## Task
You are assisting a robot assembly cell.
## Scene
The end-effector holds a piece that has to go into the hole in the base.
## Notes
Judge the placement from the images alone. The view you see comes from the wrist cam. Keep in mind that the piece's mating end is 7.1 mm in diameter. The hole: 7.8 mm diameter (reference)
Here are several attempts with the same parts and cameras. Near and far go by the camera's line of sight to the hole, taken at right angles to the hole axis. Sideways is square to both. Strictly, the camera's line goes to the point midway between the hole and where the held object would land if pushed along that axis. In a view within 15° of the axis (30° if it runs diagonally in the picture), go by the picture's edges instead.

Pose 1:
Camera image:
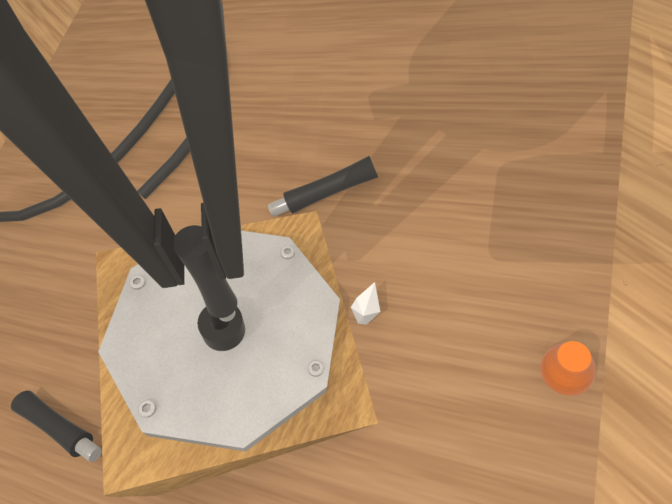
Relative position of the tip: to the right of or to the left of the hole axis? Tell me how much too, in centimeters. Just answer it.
Right, 0.36 cm
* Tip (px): (226, 313)
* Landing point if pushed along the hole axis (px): (228, 317)

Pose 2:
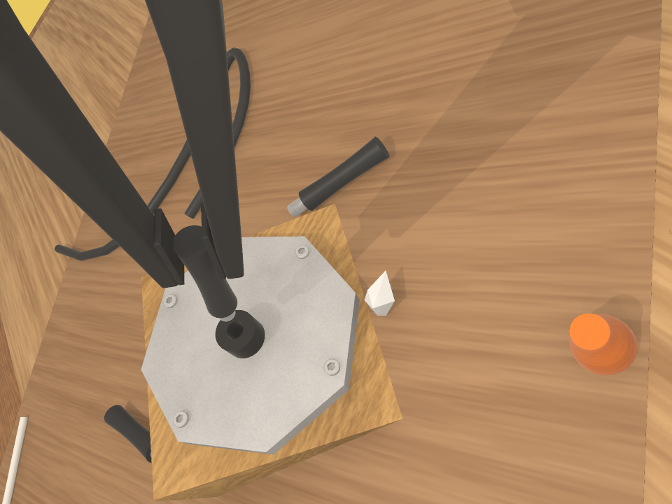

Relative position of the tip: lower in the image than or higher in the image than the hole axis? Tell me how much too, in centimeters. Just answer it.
Higher, 0.33 cm

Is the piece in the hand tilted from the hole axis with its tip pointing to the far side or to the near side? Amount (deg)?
Far side, 11°
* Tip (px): (226, 313)
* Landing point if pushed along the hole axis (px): (238, 323)

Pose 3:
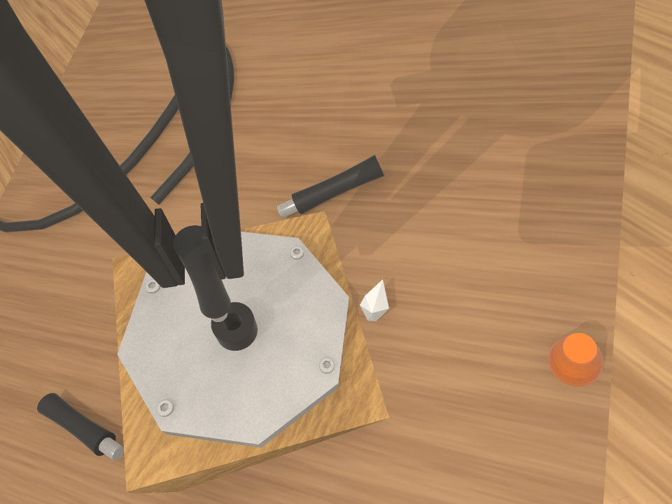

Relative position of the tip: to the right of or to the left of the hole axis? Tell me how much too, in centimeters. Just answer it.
Left, 0.36 cm
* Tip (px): (218, 314)
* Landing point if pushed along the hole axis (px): (223, 323)

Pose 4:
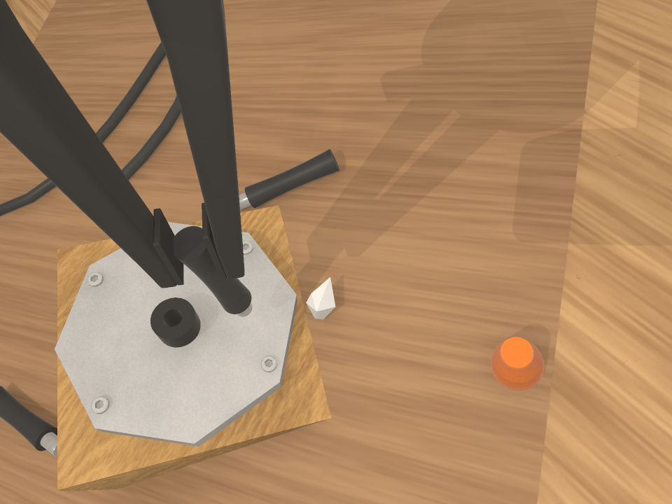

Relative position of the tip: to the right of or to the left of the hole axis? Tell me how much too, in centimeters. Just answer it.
Right, 2.68 cm
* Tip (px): (244, 308)
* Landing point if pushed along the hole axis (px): (246, 313)

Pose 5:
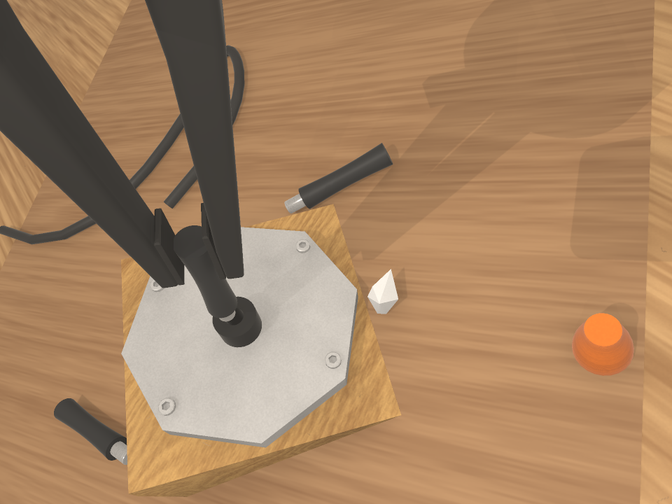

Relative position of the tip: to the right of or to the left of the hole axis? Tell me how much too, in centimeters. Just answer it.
Left, 0.24 cm

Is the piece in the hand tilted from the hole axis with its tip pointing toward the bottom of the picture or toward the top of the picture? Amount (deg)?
Up, 2°

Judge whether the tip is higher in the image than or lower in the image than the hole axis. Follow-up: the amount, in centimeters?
Higher, 0.02 cm
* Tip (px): (226, 313)
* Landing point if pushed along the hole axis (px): (228, 316)
